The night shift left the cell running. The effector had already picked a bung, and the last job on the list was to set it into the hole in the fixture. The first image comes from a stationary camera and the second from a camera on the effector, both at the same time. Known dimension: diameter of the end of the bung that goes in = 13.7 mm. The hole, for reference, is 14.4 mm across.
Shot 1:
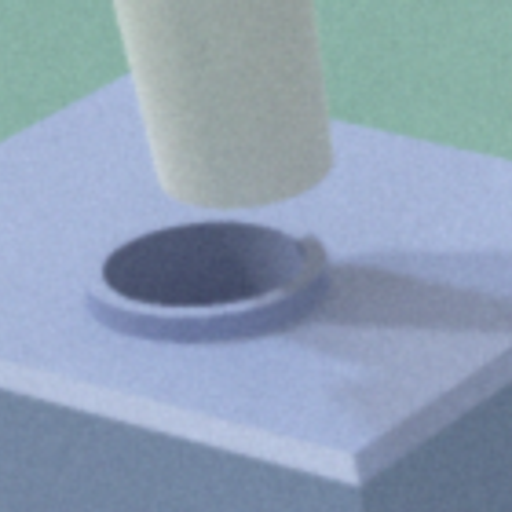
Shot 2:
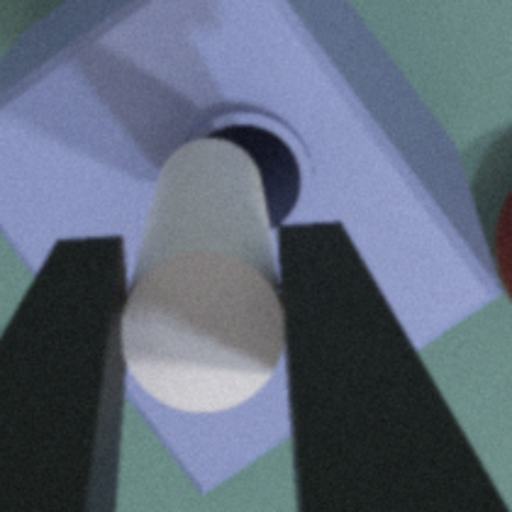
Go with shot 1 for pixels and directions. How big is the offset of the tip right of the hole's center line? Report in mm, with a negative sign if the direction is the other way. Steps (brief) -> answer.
Tip at (246, 166), hole at (204, 263)
Gap along the axis ≈ 7.2 mm
Pushed straight in, it lands at (260, 263)
Its miss has a component of 55.4 px right
Scale that way ≈ 14.23 px/mm
Offset = 55.4 / 14.23 = 3.9 mm
Final answer: 3.9
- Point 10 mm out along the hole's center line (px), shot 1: (184, 128)
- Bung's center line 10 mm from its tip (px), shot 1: (220, 31)
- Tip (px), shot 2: (209, 190)
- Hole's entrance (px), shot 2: (243, 180)
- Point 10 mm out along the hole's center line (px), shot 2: (238, 214)
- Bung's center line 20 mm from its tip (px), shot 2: (206, 256)
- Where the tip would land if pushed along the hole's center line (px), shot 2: (213, 167)
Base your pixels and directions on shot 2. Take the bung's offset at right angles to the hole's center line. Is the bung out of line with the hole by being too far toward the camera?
Yes
